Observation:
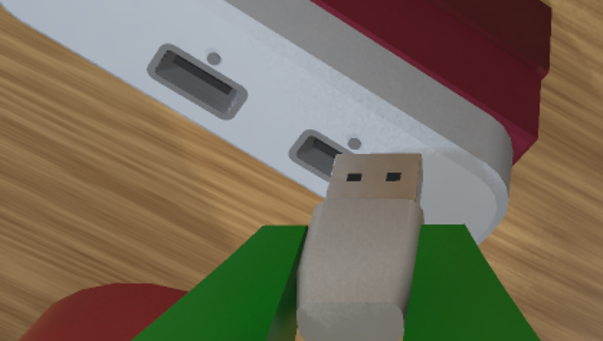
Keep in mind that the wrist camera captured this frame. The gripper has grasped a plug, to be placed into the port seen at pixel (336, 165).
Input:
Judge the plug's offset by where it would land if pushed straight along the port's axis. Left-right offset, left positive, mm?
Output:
-6.1 mm

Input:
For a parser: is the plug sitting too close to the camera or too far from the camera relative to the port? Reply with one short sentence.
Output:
It is too close to the camera.

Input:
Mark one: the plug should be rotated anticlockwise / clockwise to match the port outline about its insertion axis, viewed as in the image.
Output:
clockwise

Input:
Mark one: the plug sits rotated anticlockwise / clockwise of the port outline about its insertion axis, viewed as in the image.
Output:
anticlockwise

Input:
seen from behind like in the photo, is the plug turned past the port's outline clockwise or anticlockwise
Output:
anticlockwise

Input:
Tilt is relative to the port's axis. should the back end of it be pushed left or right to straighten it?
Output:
left

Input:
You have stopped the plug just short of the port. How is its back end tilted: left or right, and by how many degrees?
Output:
Right, 3°

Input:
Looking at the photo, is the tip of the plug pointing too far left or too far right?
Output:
It's pointing too far left.
